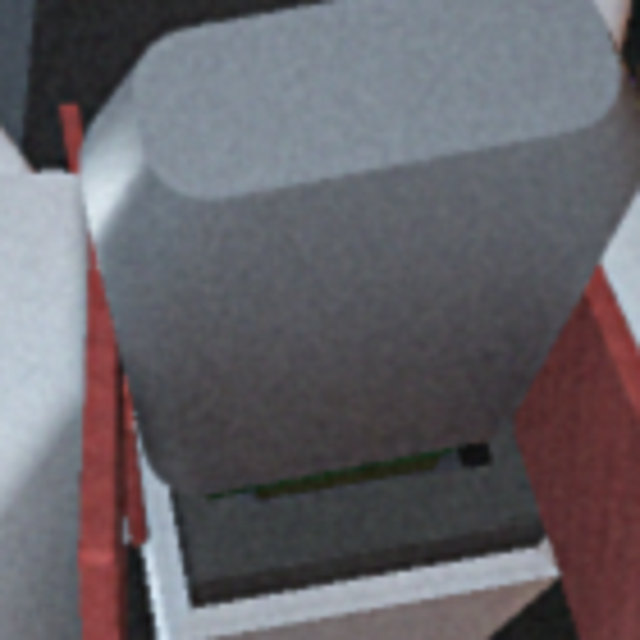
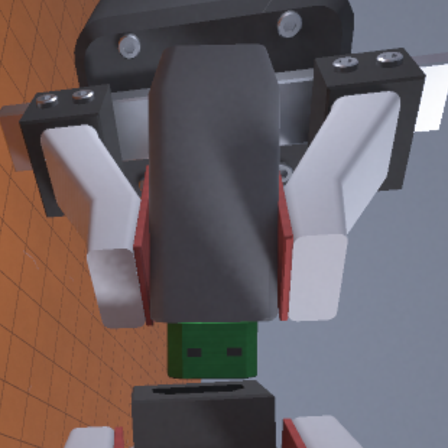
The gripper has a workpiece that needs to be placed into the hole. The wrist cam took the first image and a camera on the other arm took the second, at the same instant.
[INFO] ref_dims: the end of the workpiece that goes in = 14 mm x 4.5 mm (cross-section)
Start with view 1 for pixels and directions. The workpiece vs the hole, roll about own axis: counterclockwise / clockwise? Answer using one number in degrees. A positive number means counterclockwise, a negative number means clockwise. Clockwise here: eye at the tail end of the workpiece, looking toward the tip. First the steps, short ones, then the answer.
Across its tip, its midline runs from [196, 460] to [441, 413]
Matched to the hole, that would run from [196, 459] to [441, 414]
So it's rolled about 0°
So: 0
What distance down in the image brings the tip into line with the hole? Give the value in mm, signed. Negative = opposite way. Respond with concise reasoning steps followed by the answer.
Tip at [319, 436], hole at [356, 440]
Gap along the axis ≈ 1.9 mm
Pushed straight in, it lands at [316, 444]
Its miss has a component of 4.3 px down in the image
Scale that way ≈ 18.05 px/mm
Offset = 4.3 / 18.05 = 0.2 mm
So: -0.2
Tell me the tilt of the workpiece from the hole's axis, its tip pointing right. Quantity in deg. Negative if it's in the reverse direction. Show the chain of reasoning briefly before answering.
Tip at [319, 436]
30 mm back along its center line: [344, 268]
If it were straight, that would be at [375, 263]
The difference has a component of 31.2 px left
At about 24.45 px/mm, that's 31.2 / 24.45 = 1.3 mm
Its tail end leans asin(1.3 / 30) = 2° that way, so its tip points right
So: +2
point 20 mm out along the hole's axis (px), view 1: [396, 339]
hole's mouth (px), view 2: [198, 389]
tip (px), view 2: [212, 376]
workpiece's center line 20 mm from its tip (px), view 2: [212, 249]
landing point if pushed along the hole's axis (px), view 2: [212, 388]
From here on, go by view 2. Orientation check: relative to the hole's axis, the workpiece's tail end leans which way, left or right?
right
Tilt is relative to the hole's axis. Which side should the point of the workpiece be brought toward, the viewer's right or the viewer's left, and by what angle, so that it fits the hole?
The viewer's right, 2°
